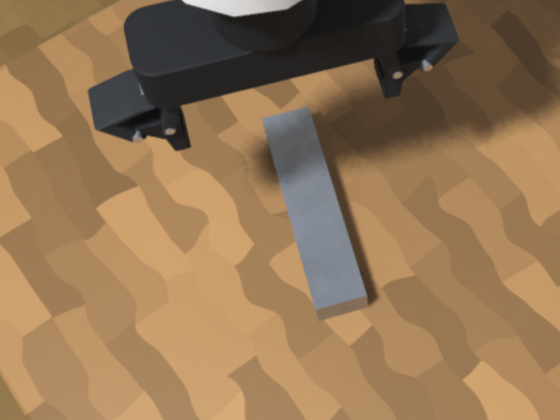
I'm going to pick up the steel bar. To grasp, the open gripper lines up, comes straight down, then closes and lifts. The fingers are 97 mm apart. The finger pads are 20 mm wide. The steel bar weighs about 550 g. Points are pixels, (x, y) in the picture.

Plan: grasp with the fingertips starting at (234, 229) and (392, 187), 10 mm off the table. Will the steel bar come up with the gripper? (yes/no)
yes
